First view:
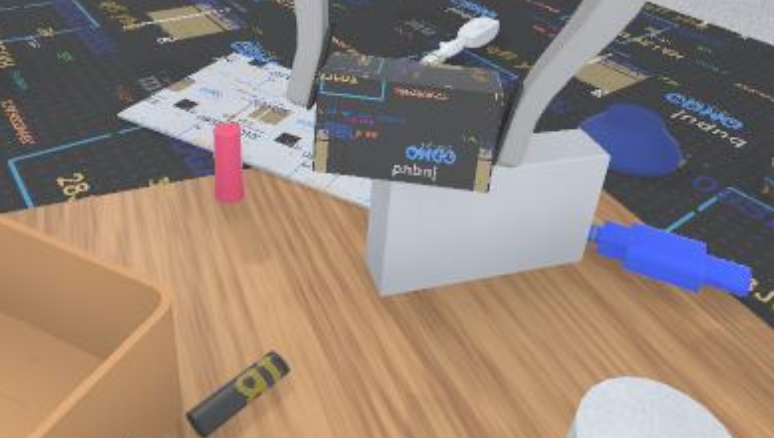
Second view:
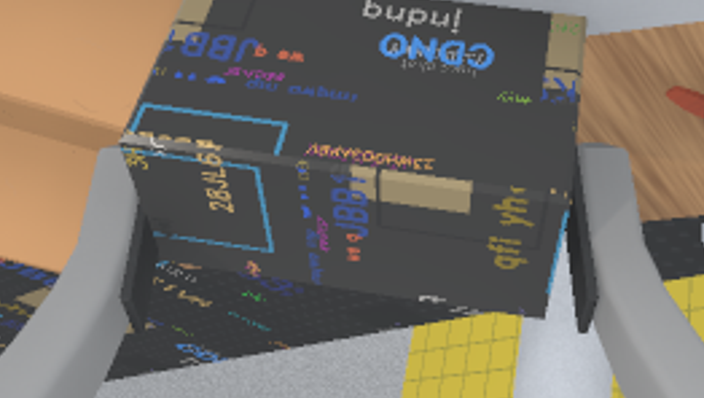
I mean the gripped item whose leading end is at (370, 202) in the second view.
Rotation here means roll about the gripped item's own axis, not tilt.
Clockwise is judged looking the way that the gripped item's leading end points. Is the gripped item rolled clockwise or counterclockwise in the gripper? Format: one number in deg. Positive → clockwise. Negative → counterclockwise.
10
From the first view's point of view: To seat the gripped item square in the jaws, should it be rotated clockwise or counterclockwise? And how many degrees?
clockwise, 10°
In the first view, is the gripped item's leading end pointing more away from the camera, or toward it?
toward
